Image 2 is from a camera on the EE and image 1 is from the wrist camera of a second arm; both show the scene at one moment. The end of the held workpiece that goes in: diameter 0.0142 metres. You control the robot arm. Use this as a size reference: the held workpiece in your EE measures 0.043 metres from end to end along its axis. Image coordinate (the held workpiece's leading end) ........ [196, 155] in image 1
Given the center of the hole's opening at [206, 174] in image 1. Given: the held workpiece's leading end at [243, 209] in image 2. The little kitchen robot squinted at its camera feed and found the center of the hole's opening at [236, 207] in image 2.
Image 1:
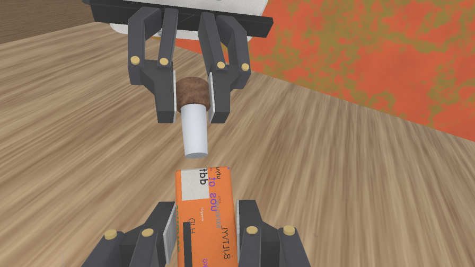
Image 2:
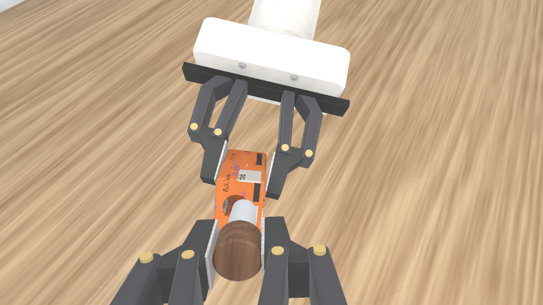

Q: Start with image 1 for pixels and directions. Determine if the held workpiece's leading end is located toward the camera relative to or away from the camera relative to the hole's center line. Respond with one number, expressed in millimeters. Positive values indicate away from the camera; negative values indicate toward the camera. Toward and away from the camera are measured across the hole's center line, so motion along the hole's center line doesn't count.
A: -4.3
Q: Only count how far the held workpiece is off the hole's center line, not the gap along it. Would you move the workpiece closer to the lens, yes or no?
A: No
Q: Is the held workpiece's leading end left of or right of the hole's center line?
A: Left
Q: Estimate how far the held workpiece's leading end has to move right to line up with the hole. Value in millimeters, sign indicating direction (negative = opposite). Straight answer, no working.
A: 4.6
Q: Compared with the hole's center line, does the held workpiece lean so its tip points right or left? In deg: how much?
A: Right, 0.4 degrees
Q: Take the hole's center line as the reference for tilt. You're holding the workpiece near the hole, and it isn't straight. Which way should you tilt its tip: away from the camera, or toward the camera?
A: toward
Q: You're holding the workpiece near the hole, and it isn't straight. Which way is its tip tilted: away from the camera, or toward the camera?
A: away
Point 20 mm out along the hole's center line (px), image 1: [203, 140]
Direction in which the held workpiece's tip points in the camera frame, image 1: [0.11, 0.94, -0.32]
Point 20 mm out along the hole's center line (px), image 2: [232, 226]
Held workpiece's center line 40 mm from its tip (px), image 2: [237, 256]
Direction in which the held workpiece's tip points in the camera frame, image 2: [-0.02, -0.30, 0.95]
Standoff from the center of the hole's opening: 10.0 mm
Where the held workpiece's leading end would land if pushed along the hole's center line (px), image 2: [245, 200]
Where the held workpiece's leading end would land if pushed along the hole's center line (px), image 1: [197, 173]
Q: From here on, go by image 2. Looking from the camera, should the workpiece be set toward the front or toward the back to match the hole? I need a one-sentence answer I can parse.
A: It should be set toward the back.
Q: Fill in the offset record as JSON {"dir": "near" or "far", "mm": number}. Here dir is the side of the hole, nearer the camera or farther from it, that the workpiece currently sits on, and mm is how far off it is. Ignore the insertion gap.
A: {"dir": "near", "mm": 4.6}
